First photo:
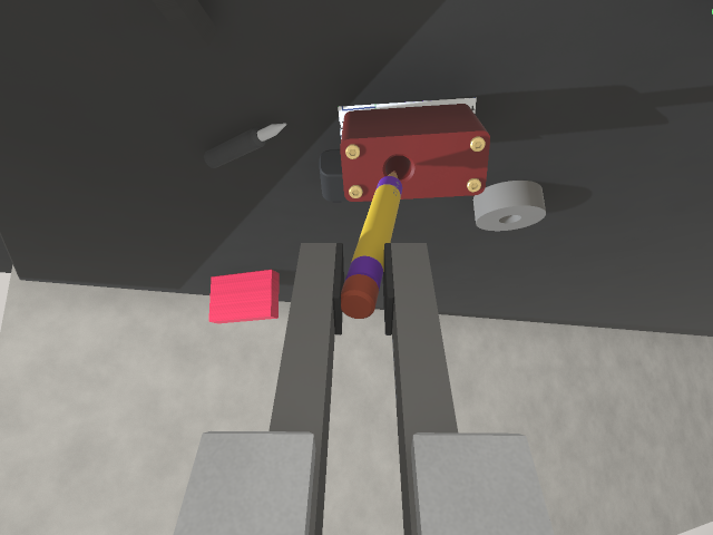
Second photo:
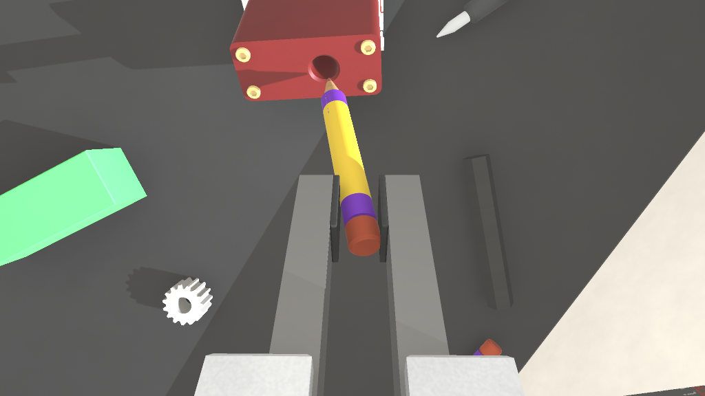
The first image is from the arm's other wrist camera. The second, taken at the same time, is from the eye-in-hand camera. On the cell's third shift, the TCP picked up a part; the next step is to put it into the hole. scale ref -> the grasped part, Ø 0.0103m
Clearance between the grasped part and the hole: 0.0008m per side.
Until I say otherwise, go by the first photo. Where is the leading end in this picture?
(394, 171)

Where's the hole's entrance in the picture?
(398, 169)

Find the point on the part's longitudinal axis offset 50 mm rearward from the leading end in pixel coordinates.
(378, 229)

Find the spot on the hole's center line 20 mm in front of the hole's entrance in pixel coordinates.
(401, 187)

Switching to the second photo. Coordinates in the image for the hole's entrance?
(324, 69)

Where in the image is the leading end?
(328, 78)

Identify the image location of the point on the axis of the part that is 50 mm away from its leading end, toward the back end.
(345, 153)

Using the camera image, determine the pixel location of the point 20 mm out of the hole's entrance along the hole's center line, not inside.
(321, 95)

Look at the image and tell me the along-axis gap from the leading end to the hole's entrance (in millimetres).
6.0 mm

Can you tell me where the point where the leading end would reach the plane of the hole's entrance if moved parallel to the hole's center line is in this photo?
(329, 71)

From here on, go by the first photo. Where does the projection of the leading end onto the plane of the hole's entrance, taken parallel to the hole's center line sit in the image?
(393, 166)

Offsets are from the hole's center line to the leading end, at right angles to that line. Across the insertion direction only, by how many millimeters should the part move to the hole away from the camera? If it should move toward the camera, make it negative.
+1.6 mm

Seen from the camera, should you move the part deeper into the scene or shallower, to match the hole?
Deeper

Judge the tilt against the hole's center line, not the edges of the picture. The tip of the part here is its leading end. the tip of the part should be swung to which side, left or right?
left

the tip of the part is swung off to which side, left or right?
right

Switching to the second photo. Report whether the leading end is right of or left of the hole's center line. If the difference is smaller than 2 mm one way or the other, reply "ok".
Right
